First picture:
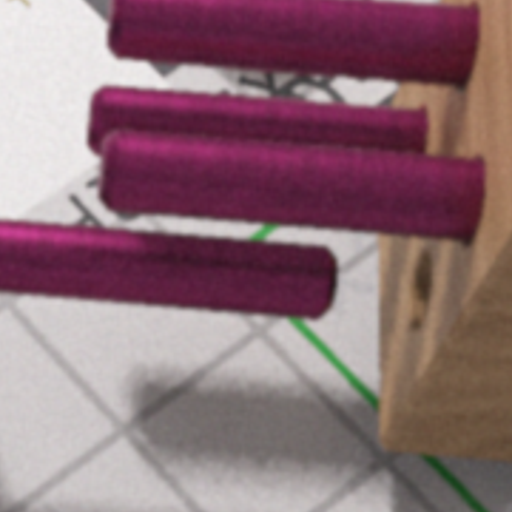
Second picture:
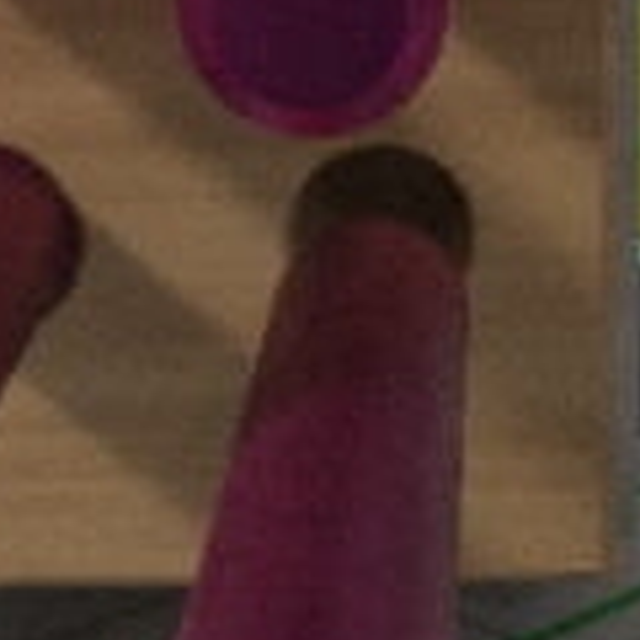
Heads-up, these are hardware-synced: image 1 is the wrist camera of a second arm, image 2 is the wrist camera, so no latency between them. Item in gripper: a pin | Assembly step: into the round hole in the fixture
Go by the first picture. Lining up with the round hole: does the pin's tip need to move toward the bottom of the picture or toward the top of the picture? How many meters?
up, 0.0001 m
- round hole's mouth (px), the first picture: [420, 290]
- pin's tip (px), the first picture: [332, 284]
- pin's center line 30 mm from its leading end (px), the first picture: [94, 263]
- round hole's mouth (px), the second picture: [381, 236]
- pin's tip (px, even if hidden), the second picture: [372, 303]
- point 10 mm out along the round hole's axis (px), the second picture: [372, 295]
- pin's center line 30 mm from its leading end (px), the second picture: [331, 561]
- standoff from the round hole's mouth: 0.0109 m
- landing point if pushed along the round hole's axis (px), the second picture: [383, 238]
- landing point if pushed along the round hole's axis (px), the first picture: [419, 291]
